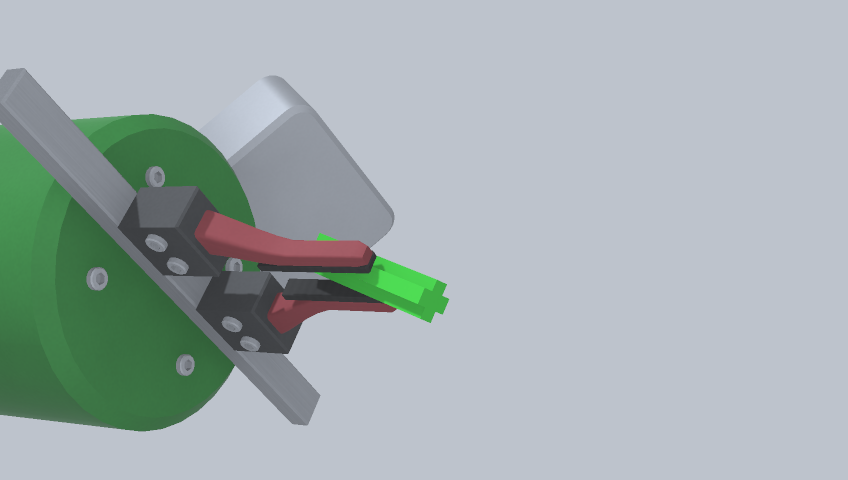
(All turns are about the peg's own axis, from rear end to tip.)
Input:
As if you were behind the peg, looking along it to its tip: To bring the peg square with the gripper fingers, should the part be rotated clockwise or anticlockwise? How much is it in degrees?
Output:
21° anticlockwise
